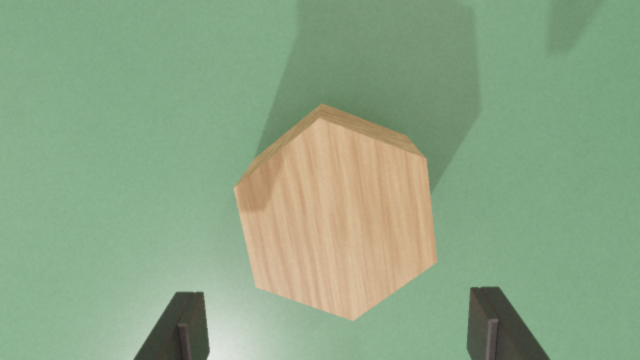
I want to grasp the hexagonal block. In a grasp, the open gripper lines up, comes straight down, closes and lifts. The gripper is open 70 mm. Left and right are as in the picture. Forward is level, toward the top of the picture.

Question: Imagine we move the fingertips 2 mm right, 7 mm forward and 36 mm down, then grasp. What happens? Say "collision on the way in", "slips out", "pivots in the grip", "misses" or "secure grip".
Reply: secure grip
